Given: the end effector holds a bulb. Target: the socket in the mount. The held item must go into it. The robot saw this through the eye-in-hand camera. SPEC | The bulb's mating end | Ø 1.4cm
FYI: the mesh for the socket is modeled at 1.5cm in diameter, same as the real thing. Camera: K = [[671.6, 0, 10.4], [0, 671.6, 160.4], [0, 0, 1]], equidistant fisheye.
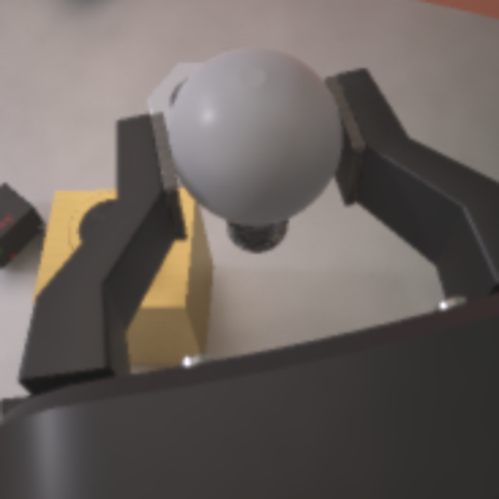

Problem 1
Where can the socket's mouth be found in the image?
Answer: (108, 226)
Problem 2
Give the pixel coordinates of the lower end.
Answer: (257, 226)
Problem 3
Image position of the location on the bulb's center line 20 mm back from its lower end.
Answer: (256, 175)
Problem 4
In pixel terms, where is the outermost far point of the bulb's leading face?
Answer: (248, 201)
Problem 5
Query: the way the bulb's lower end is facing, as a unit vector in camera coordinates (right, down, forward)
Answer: [0.31, 0.58, 0.76]
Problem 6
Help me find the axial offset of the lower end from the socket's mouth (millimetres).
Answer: 1.5
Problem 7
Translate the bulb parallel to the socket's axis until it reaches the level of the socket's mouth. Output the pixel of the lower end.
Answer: (257, 229)
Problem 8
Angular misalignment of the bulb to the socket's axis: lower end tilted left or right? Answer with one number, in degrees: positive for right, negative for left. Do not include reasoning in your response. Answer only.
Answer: -3
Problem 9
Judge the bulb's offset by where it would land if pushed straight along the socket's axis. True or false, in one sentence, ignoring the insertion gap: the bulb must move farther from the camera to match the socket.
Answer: True, it must move farther from the camera.
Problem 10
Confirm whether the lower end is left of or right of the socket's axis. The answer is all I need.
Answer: right
